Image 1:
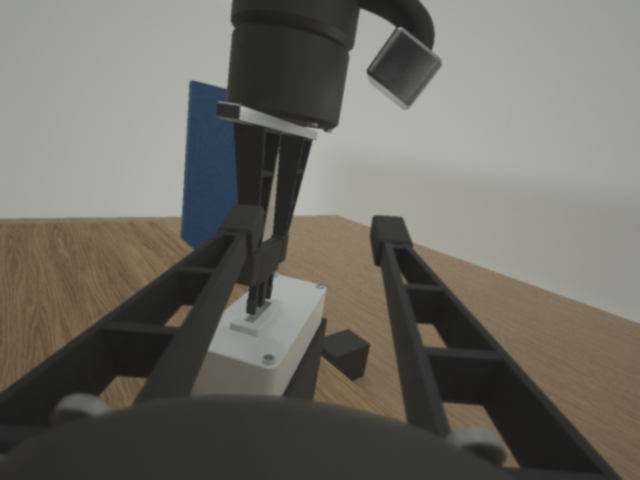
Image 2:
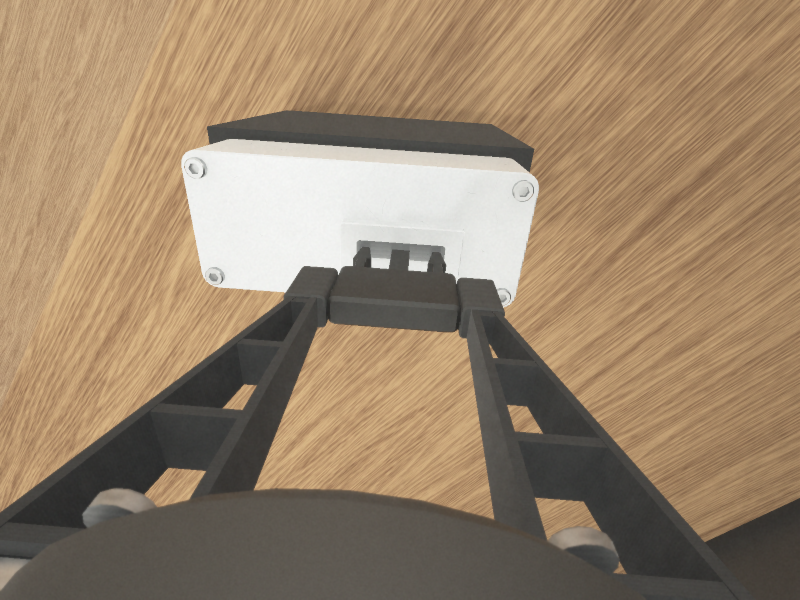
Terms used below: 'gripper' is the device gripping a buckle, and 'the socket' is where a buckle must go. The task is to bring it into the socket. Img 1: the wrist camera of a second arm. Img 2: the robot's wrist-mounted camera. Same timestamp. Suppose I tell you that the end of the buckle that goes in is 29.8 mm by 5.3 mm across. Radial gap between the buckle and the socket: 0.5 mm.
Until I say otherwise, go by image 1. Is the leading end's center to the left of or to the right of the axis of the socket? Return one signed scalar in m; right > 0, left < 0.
0.000
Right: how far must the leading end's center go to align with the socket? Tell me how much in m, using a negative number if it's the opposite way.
0.000
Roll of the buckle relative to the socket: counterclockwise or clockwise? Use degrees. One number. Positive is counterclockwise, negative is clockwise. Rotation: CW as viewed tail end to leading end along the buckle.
0
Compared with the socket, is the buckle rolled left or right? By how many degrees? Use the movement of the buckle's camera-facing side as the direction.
0 degrees
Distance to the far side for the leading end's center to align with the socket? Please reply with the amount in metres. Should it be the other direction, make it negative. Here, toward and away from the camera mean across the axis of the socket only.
0.000
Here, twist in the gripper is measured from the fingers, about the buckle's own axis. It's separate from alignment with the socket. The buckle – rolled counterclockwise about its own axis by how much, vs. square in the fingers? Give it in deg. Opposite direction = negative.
0
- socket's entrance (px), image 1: x=259, y=310
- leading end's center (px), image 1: x=259, y=305
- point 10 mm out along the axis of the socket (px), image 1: x=260, y=296
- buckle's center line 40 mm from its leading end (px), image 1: x=266, y=243
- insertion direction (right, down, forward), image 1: [-0.15, 0.96, 0.24]
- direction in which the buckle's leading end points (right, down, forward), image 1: [-0.16, 0.96, 0.24]
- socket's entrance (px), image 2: x=400, y=251
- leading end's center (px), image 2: x=400, y=256
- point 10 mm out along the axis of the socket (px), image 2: x=399, y=262
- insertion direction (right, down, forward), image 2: [0.05, -0.47, 0.88]
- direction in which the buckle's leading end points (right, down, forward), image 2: [0.05, -0.47, 0.88]
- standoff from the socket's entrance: 0.004 m
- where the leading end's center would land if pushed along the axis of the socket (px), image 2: x=401, y=252
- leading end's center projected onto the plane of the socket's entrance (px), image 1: x=258, y=310
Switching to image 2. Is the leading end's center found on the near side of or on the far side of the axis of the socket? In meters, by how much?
0.000 m
